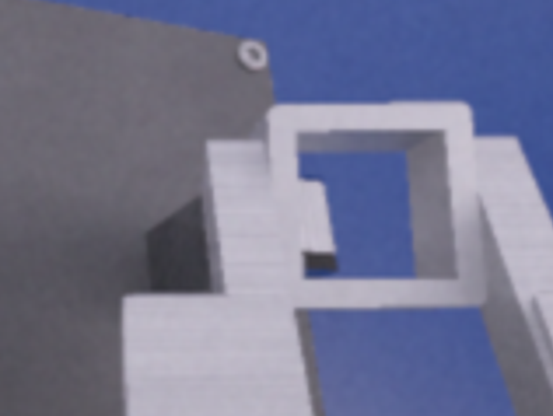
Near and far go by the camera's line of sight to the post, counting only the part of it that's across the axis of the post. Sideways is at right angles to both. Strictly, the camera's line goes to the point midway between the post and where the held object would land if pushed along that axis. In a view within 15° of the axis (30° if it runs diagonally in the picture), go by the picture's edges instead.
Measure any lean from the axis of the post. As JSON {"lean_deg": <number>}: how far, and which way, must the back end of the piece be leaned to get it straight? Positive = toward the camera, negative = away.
{"lean_deg": -28.4}
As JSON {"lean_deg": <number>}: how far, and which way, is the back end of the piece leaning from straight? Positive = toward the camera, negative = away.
{"lean_deg": 28.4}
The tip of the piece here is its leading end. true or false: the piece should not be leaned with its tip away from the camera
true
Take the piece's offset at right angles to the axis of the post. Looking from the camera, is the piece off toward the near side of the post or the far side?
Near side
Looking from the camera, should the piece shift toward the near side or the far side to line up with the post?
Far side
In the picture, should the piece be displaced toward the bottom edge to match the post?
No
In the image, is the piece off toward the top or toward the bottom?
Bottom
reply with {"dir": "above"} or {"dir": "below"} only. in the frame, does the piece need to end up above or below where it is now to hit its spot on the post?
{"dir": "above"}
